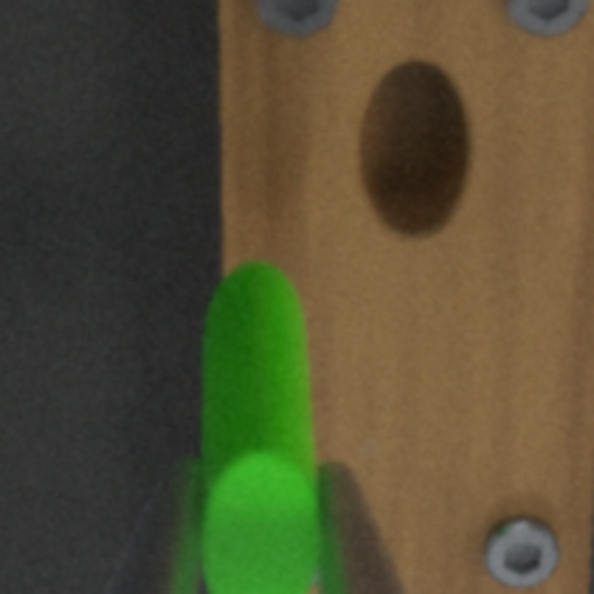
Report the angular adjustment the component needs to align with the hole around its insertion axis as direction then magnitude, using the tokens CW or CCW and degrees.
CCW 2
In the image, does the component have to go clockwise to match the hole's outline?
No.
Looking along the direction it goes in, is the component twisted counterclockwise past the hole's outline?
No.
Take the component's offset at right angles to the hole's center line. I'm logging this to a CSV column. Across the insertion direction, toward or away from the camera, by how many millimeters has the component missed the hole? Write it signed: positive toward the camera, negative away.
-10
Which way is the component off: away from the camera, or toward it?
away
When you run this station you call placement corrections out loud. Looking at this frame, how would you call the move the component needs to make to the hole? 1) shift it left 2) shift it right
2
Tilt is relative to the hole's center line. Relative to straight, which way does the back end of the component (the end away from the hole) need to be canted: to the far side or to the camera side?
Camera side
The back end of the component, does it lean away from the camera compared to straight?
Yes
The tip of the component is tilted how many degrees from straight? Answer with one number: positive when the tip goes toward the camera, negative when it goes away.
+2°
